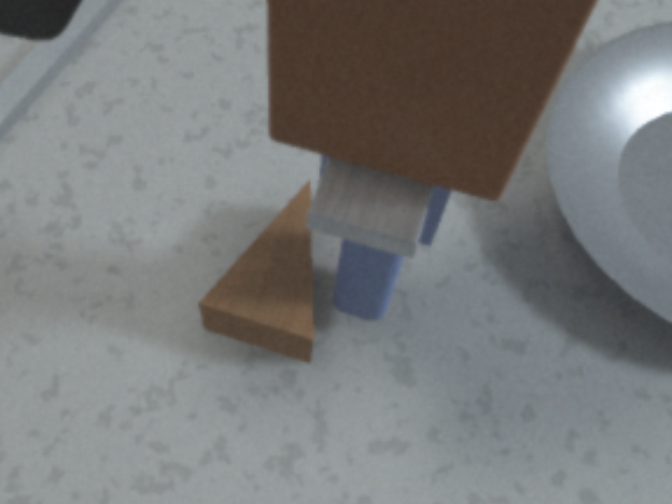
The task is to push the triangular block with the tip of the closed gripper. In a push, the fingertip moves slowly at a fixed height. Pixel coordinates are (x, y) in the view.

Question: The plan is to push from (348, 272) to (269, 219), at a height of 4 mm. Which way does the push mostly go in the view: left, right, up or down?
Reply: left

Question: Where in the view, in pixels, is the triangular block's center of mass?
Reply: (274, 285)

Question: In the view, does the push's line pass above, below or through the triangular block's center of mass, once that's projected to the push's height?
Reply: Above it

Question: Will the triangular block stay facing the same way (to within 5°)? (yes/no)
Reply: no
